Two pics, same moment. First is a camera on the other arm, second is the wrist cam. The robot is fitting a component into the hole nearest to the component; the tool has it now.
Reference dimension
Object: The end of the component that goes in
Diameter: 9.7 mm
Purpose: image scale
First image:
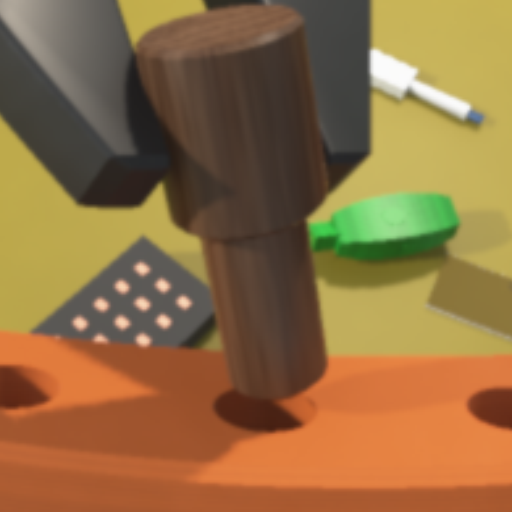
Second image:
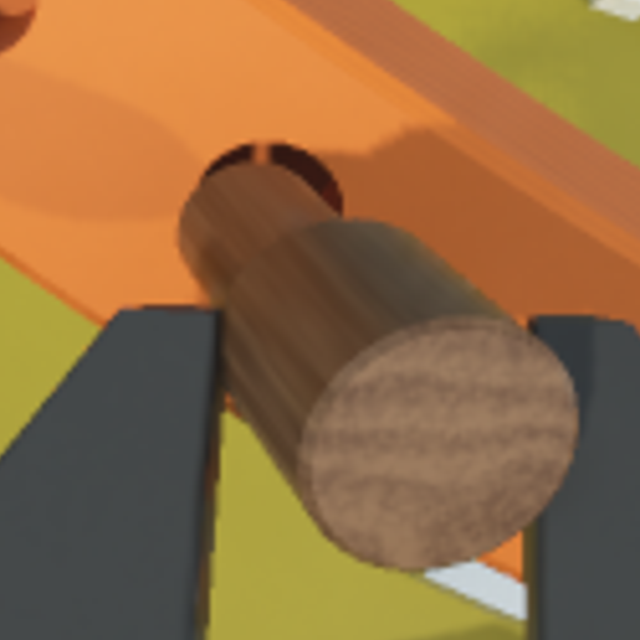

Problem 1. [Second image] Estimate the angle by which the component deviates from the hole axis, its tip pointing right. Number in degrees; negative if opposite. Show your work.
Tip at [245, 225]
30 mm back along its center line: [405, 407]
If it were straight, that would be at [232, 430]
The difference has a component of 172.0 px right
At about 20.45 px/mm, that's 172.0 / 20.45 = 8.4 mm
Its back end leans asin(8.4 / 30) = 16° that way, so its tip points left
So: -16

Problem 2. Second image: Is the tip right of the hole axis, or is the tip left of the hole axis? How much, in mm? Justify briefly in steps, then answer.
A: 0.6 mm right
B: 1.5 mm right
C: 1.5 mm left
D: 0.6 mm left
Tip at [245, 225], hole at [268, 210]
Gap along the axis ≈ 3.0 mm
Pushed straight in, it lands at [246, 209]
Its miss has a component of 22.1 px left
Scale that way ≈ 15.05 px/mm
Offset = 22.1 / 15.05 = 1.5 mm
So: C

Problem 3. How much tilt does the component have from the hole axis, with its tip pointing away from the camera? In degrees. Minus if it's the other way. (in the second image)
2
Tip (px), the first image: [279, 377]
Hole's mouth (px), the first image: [265, 407]
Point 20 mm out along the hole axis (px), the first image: [280, 213]
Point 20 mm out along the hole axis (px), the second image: [265, 328]
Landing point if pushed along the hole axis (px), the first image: [277, 404]

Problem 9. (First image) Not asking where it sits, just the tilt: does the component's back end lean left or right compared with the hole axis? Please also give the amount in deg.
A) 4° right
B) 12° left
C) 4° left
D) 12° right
B

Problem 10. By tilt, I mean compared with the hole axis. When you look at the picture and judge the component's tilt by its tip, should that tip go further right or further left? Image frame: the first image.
The tip should go further left.
